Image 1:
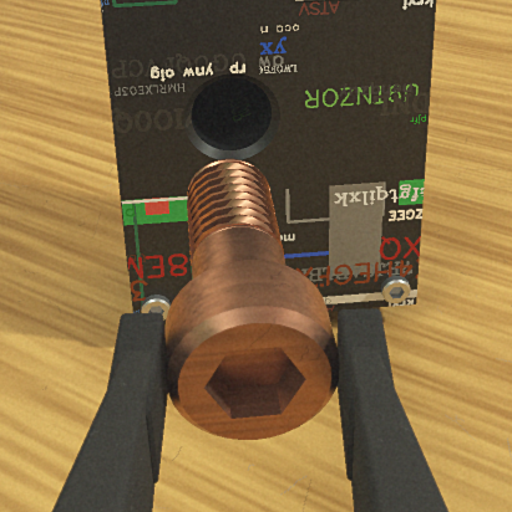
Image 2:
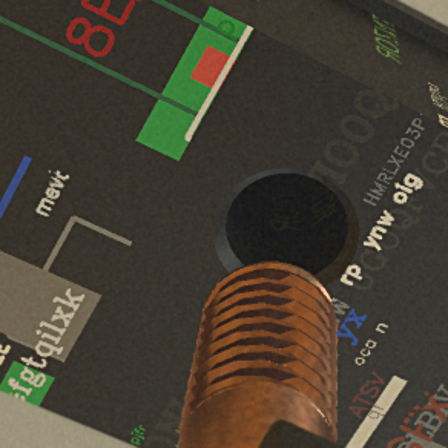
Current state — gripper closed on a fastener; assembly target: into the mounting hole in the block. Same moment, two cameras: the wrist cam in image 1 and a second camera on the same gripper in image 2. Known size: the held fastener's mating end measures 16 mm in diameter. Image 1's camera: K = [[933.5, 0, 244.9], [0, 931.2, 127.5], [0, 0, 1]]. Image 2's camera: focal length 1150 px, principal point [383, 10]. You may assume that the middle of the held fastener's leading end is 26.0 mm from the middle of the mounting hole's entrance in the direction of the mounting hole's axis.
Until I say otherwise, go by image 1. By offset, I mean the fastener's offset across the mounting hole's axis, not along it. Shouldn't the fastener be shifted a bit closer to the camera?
Yes
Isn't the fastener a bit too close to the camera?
No
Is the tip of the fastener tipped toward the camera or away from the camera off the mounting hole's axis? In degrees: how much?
toward, 1°
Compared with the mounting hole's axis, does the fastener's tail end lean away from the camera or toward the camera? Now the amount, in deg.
away, 1°
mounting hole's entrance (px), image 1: [232, 118]
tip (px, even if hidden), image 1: [227, 192]
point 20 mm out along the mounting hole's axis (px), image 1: [240, 163]
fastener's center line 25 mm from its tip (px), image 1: [239, 272]
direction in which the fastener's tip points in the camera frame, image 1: [-0.09, -0.46, 0.88]
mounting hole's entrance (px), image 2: [286, 233]
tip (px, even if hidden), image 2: [270, 316]
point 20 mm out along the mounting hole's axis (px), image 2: [282, 316]
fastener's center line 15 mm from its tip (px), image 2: [262, 397]
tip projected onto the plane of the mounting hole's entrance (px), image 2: [278, 208]
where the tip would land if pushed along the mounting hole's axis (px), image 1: [218, 131]
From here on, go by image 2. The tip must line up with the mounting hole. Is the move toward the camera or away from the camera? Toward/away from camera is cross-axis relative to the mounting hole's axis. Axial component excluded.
away
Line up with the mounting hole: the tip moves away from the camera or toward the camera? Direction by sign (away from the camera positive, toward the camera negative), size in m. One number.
0.004
